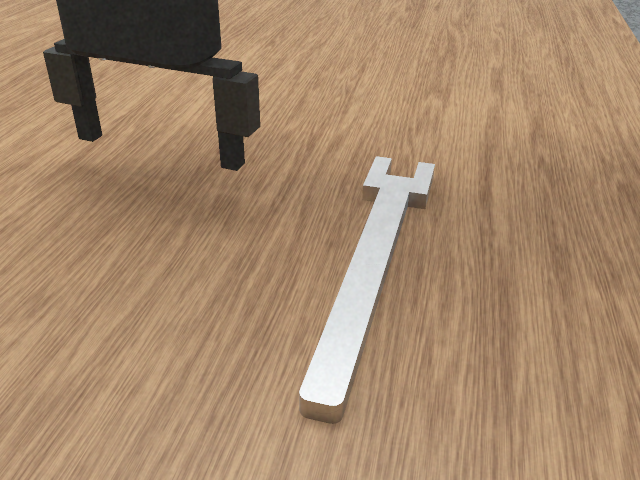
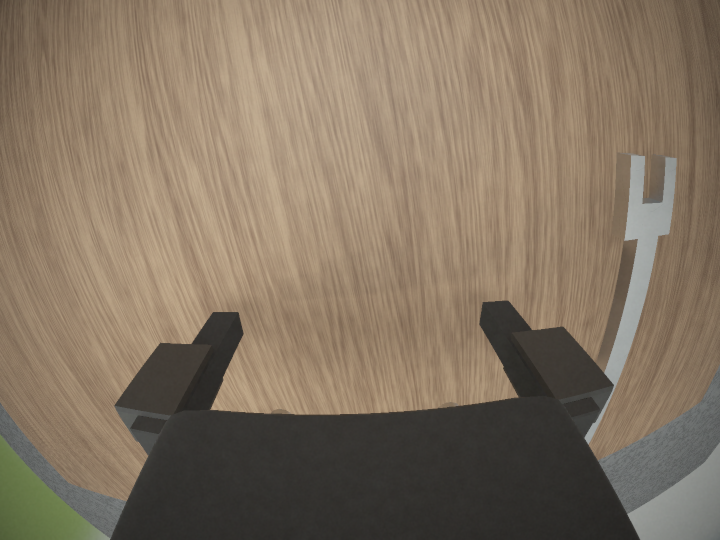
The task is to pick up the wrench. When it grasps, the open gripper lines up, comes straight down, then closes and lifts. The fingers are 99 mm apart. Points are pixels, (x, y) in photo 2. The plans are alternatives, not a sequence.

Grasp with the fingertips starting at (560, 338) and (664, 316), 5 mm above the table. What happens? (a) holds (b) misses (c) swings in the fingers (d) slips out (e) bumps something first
a

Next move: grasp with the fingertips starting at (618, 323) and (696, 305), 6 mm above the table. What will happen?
A finger hits the wrench on the way in.

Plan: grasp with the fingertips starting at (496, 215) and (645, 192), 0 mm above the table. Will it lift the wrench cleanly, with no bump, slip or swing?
No
